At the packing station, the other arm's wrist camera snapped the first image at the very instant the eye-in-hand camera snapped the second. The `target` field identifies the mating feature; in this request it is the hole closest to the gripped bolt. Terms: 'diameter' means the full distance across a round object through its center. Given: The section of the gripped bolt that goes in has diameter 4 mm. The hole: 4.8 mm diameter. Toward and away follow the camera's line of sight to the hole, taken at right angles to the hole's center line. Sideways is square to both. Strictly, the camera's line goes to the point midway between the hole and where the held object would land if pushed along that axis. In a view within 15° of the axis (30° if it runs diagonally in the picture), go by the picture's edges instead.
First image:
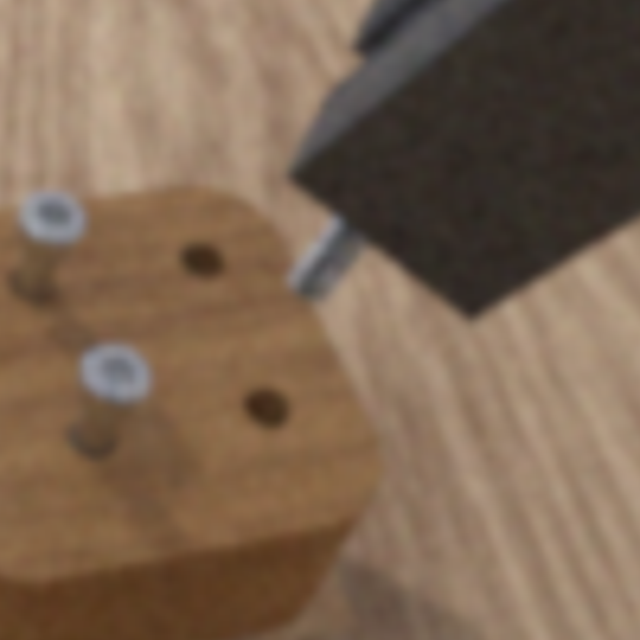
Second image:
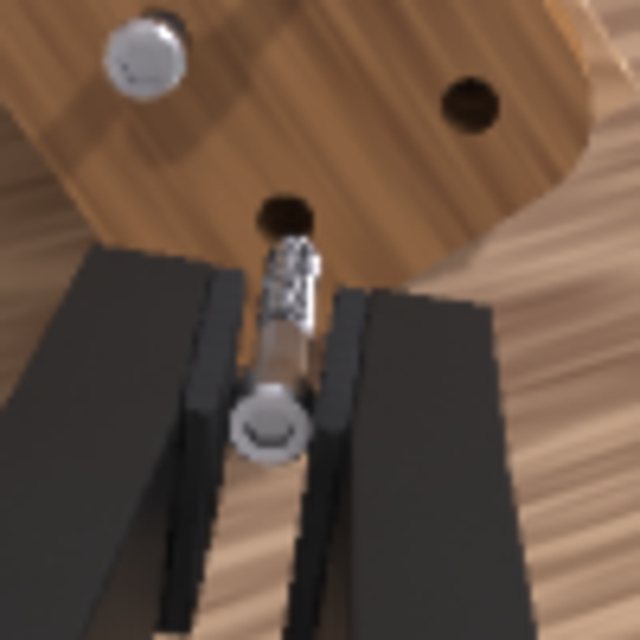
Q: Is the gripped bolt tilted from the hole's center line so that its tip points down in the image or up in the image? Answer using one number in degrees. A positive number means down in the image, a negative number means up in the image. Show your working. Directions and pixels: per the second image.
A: Tip at [292, 260]
20 mm back along its center line: [277, 372]
If it were straight, that would be at [273, 333]
The difference has a component of 40.6 px down in the image
At about 13.75 px/mm, that's 40.6 / 13.75 = 3.0 mm
Its rear end leans asin(3.0 / 20) = 9° that way, so its tip points up in the image
=> -9
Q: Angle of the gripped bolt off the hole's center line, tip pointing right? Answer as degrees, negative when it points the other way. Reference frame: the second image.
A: 0
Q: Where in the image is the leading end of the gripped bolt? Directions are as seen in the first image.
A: [309, 286]
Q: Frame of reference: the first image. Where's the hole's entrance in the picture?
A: [267, 407]
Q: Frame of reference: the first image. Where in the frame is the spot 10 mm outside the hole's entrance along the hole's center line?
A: [297, 346]
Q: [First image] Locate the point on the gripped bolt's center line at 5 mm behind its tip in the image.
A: [333, 254]
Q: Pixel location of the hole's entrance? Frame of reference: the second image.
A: [285, 222]
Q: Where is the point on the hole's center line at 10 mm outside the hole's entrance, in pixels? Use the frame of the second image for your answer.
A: [276, 252]
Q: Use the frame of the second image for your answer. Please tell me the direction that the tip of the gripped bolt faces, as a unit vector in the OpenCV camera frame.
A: [-0.06, -0.44, 0.90]
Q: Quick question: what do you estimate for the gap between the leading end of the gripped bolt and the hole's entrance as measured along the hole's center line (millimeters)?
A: 16.5
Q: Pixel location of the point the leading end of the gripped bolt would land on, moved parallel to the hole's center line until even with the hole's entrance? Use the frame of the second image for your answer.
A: [306, 209]
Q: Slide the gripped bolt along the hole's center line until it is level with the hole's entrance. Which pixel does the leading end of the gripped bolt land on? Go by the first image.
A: [260, 390]
